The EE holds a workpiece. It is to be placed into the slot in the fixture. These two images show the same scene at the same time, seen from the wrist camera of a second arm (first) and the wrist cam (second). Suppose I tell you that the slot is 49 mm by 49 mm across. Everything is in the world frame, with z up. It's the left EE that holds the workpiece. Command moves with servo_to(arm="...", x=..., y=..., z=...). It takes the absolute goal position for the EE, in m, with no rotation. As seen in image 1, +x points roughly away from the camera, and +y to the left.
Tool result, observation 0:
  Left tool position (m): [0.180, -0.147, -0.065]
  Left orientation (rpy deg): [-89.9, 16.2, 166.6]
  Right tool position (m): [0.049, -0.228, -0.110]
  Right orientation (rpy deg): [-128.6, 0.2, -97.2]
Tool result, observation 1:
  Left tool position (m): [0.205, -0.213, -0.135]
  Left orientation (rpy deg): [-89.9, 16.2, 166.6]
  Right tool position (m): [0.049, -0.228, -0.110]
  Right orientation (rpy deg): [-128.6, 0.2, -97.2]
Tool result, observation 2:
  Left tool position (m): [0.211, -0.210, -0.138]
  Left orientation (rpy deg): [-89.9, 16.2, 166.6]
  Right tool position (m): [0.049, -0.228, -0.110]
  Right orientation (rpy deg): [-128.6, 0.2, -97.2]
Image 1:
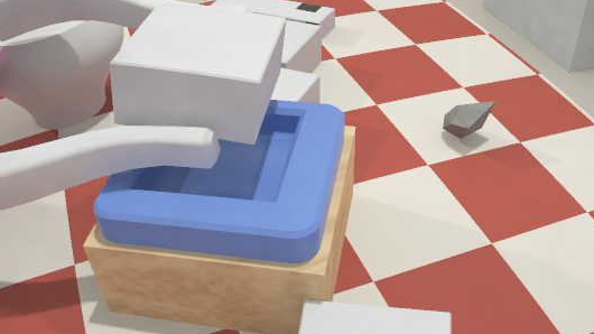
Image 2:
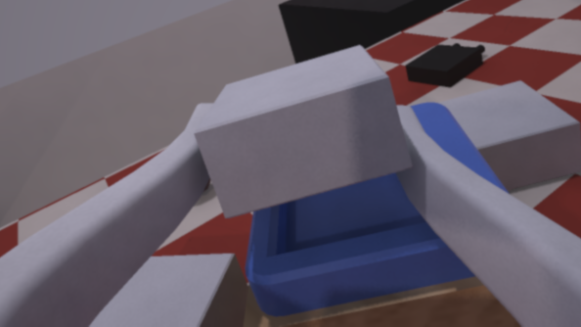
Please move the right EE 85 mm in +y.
servo_to(arm="right", x=0.049, y=-0.143, z=-0.110)
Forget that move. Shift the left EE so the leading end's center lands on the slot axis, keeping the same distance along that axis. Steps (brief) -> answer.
Now at [0.211, -0.210, -0.138]
Move by [-0.010, -0.005, 0.000]
x: 0.211 - 0.010 = 0.201
y: -0.210 - 0.005 = -0.215
z: -0.138 + 0.000 = -0.138
Answer: servo_to(arm="left", x=0.201, y=-0.215, z=-0.138)
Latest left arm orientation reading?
[-89.9, 16.2, 166.6]
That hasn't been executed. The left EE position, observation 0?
[0.180, -0.147, -0.065]
